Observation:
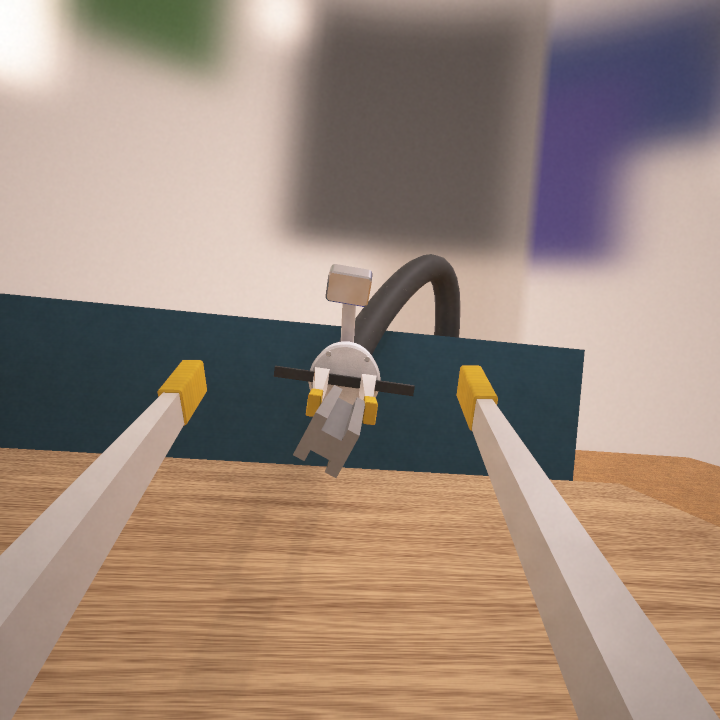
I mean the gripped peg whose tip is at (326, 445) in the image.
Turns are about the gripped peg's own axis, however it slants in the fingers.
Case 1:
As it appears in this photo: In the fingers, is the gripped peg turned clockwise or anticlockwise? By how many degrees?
clockwise, 19.9 degrees

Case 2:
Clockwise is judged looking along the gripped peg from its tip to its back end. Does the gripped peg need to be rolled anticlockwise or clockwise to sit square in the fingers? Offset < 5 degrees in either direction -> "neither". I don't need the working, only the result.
anticlockwise

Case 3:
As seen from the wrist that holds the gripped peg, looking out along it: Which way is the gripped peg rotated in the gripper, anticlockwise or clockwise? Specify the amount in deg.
anticlockwise, 19.9 degrees
